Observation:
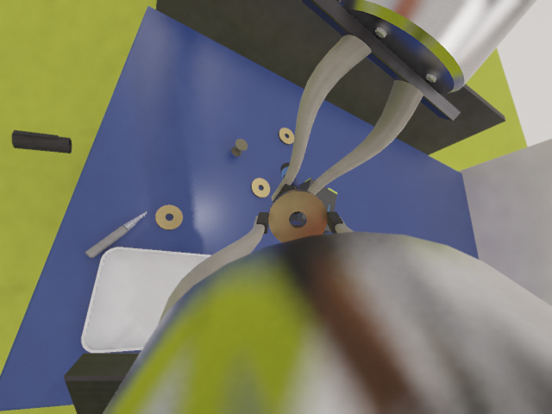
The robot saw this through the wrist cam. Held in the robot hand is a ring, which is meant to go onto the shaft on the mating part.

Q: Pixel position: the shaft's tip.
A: [296, 210]
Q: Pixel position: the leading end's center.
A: [297, 217]
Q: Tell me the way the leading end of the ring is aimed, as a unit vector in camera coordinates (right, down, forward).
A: [0.01, -0.31, 0.95]
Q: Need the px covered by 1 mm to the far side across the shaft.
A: 1.4
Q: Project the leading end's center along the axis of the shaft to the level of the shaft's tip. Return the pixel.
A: [296, 212]
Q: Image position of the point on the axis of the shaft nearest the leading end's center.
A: [297, 215]
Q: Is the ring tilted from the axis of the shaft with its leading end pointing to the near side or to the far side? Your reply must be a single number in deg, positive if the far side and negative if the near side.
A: 17
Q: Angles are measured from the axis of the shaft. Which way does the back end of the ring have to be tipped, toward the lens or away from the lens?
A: Away from the lens
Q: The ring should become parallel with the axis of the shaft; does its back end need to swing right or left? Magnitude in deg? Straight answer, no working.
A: 0 deg
